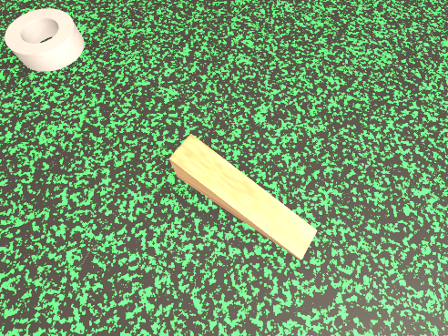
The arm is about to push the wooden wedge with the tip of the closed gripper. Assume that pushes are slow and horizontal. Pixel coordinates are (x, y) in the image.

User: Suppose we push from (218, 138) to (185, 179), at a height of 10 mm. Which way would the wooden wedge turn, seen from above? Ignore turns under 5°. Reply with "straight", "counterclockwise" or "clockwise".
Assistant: counterclockwise
